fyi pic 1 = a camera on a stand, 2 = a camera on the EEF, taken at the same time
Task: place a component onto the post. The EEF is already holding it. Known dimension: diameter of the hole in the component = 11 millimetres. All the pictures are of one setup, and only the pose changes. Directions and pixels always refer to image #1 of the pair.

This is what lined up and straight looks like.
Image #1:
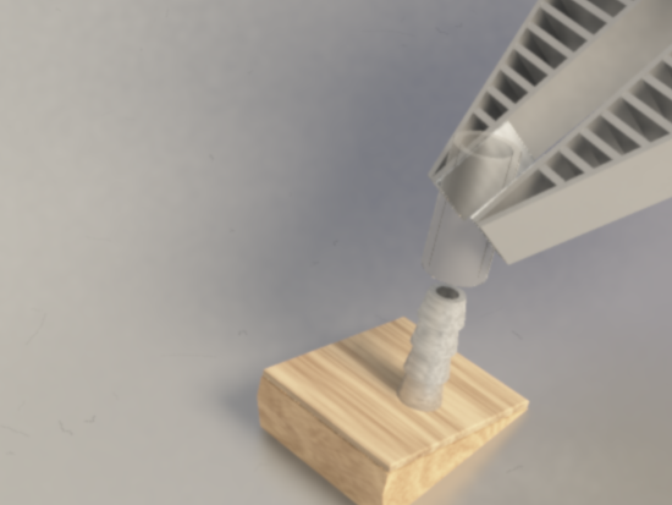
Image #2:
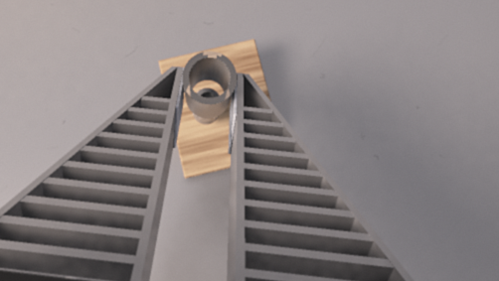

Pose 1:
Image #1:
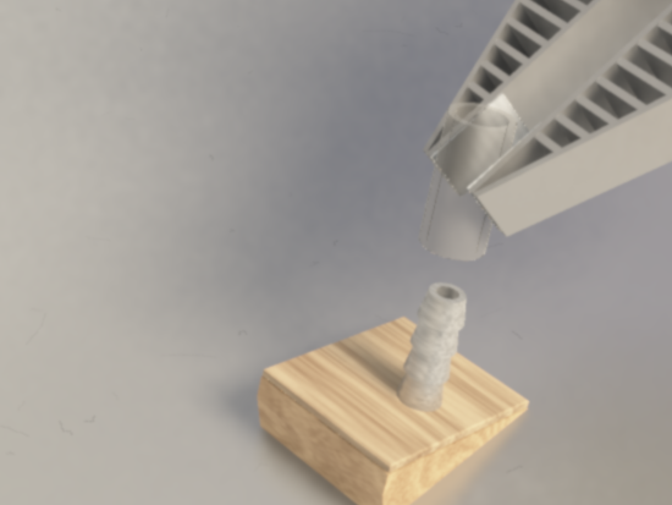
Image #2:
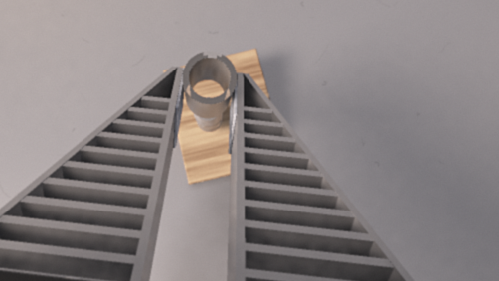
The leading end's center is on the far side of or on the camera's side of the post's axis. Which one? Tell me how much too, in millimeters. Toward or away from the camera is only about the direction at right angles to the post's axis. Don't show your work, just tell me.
1 mm to the camera's side
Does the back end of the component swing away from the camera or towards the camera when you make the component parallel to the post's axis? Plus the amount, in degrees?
2 deg towards
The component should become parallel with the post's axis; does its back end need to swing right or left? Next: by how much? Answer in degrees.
1 deg right
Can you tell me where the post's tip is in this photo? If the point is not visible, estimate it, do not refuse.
(447, 292)
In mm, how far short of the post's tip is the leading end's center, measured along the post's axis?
12 mm

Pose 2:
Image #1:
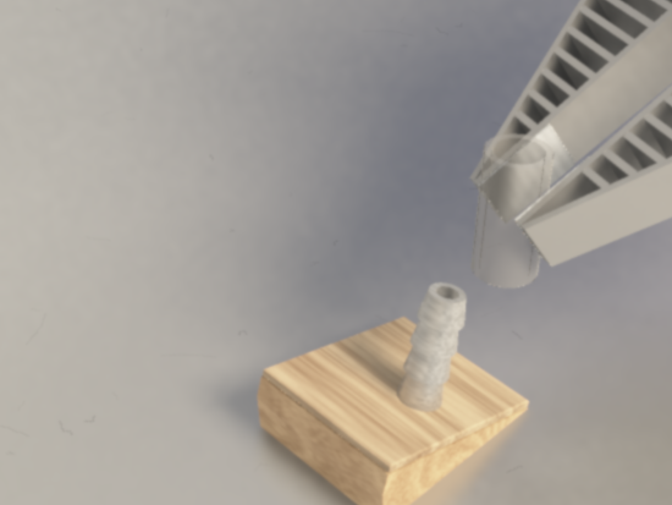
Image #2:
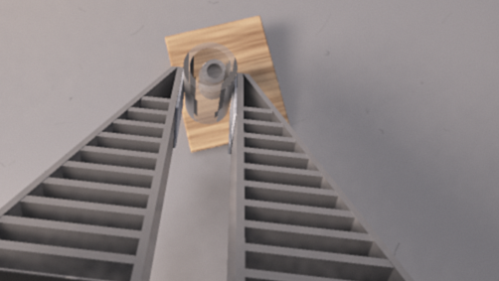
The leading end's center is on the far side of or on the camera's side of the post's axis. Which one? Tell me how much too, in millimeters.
7 mm to the far side
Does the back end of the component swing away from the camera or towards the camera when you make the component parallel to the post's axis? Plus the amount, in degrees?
7 deg away
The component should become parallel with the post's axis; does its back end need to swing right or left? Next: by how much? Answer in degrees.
8 deg right
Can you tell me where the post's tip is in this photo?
(447, 292)
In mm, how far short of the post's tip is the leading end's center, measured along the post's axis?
6 mm

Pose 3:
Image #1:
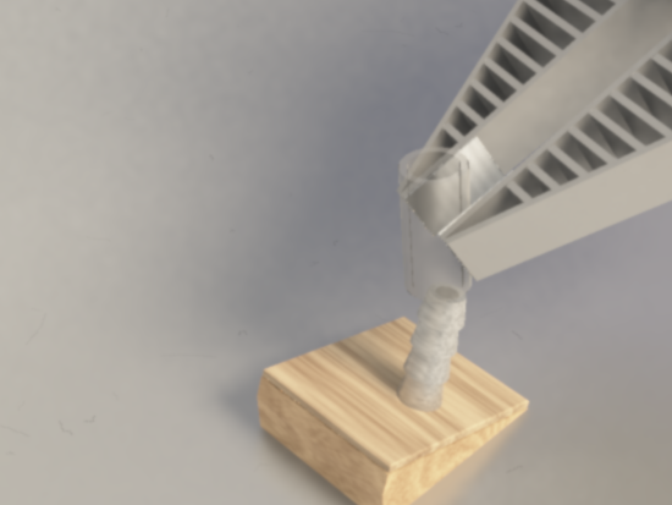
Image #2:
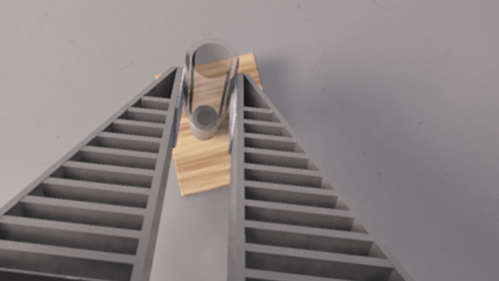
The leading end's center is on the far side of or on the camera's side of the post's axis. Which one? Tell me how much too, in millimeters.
2 mm to the camera's side
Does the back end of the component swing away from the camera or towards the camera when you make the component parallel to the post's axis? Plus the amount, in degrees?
9 deg away
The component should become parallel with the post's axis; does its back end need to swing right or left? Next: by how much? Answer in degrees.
13 deg right
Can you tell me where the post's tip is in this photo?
(447, 292)
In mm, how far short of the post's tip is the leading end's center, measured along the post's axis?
3 mm

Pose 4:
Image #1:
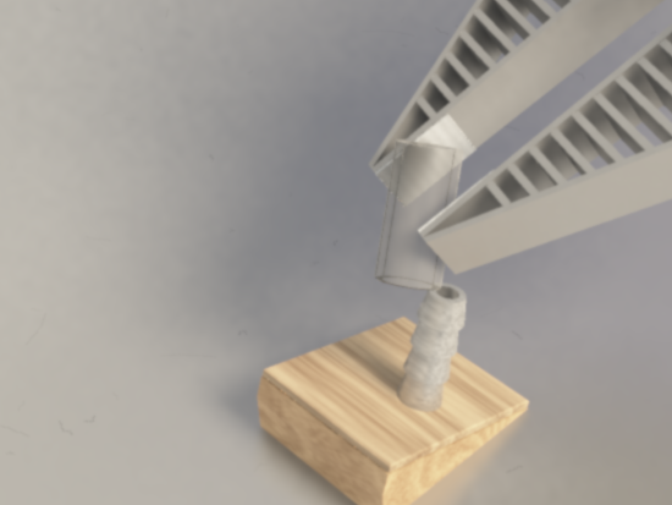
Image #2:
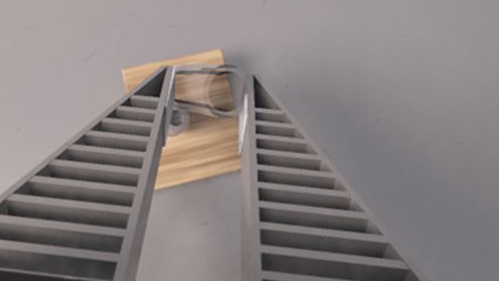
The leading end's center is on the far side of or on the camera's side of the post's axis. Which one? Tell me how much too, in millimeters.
5 mm to the camera's side
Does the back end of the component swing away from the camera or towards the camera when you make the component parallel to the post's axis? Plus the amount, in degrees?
20 deg towards
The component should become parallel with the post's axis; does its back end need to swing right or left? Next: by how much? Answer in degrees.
5 deg right
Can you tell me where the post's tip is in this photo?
(447, 292)
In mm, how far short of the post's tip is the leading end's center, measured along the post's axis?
3 mm

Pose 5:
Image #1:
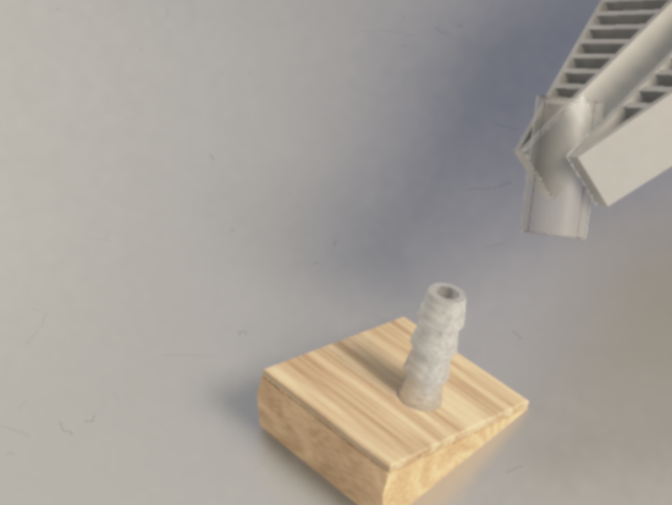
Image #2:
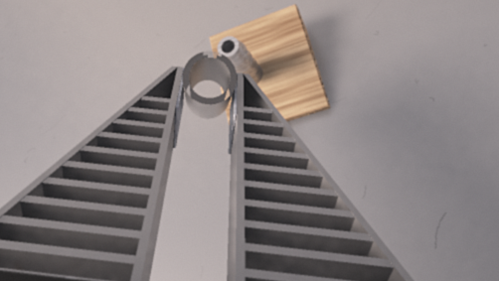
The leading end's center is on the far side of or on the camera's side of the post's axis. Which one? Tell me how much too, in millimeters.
15 mm to the far side
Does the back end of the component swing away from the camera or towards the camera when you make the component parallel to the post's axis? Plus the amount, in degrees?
24 deg towards
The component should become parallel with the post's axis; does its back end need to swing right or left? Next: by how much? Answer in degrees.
9 deg right
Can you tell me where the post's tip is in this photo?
(447, 292)
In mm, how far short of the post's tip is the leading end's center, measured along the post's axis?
13 mm
